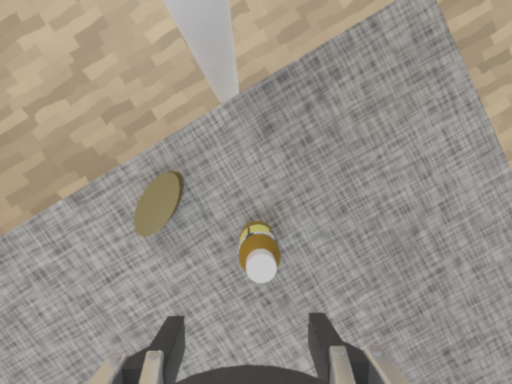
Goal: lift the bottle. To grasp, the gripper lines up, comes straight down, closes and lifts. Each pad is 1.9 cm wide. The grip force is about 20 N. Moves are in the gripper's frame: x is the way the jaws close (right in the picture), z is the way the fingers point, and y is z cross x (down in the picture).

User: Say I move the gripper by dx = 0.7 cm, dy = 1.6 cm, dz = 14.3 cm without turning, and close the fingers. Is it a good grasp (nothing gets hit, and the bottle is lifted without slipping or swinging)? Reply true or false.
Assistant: true
